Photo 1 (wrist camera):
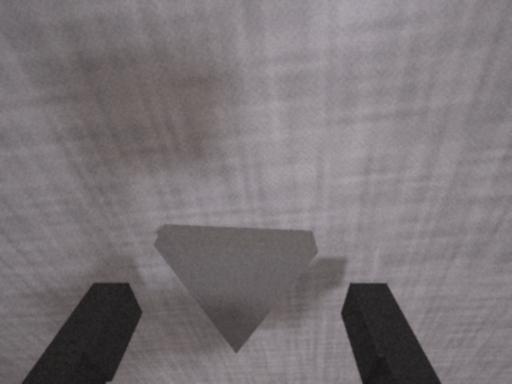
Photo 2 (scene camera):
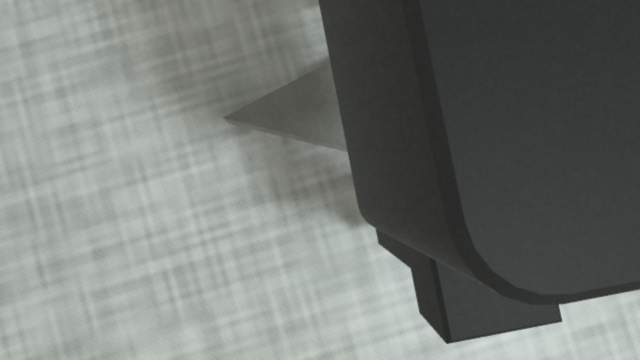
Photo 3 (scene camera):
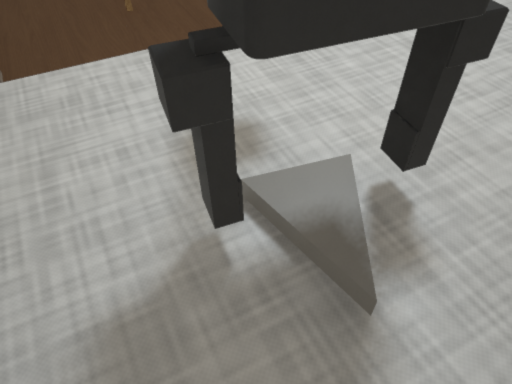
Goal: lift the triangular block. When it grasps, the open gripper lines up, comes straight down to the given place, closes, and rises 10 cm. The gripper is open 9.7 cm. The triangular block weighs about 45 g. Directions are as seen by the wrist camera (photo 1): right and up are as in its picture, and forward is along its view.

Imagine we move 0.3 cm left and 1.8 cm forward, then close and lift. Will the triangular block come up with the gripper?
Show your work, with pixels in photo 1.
Open fingertips: [148, 282] and [326, 282]
Their height above the table: 0.7 cm
Way in: clear.
The fingers overlap it by 0.8 cm from their tips.
Width at the pads: 5.6 cm
Once gripped, the pads press on it about 20° from head-on.
Weight: about 45 g
Center of mass: [237, 281], 0.1 cm horizontally from the middle of where it's gripped
The pads can hold that.
Answer: Yes

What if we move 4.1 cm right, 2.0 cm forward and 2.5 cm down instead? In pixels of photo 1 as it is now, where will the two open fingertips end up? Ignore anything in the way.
[229, 325] and [405, 326]

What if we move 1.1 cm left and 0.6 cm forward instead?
[122, 291] and [318, 292]
